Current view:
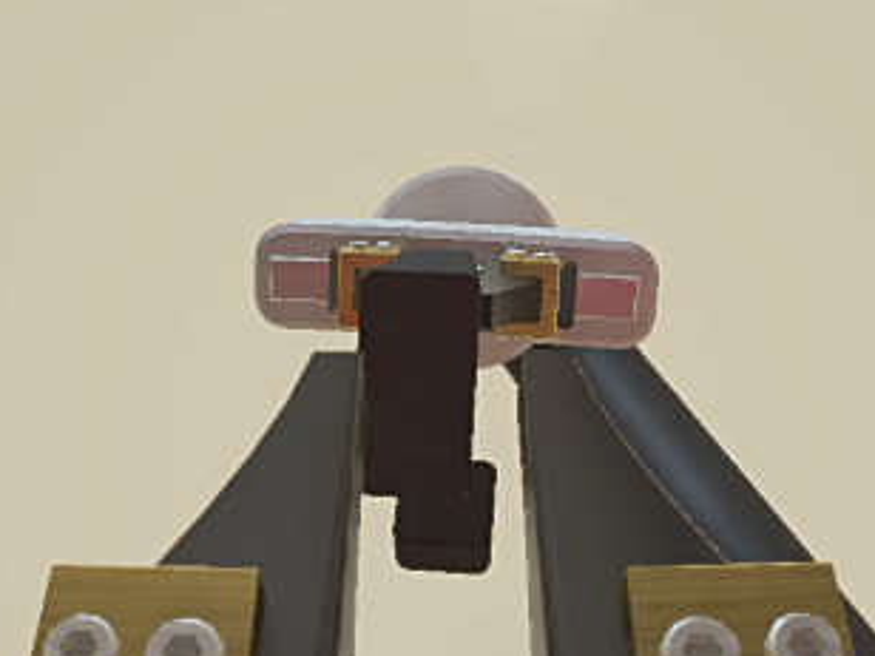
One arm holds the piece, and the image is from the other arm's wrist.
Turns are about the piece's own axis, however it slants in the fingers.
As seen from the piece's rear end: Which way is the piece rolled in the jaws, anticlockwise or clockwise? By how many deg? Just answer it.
0°
